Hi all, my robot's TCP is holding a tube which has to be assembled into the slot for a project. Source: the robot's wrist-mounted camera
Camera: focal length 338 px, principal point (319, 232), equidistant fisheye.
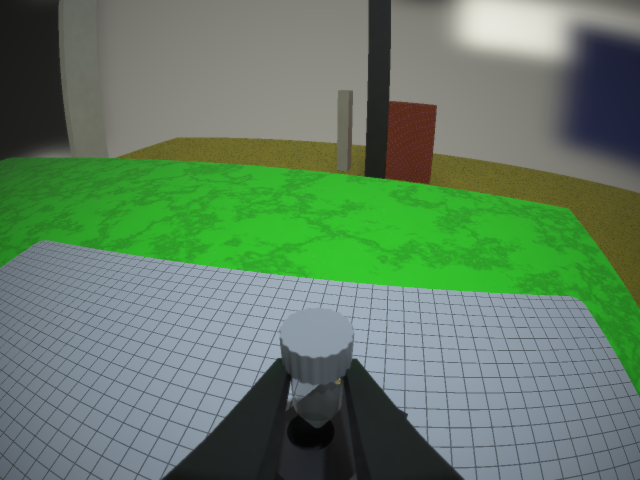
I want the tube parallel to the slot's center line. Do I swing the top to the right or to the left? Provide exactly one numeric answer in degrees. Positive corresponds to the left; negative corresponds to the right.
0
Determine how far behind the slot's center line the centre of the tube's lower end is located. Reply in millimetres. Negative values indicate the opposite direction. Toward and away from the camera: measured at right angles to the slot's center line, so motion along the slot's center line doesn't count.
-0.2
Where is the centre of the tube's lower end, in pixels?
(317, 423)
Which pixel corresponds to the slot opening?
(310, 431)
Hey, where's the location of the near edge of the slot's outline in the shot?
(311, 451)
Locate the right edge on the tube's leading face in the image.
(323, 423)
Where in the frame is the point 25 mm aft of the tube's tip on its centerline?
(317, 388)
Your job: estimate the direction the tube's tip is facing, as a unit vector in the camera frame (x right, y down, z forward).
[0.00, 0.90, 0.44]
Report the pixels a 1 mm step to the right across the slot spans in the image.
2.4
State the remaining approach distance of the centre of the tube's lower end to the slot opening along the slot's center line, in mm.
6.8 mm
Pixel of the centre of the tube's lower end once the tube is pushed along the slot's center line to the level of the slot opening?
(317, 431)
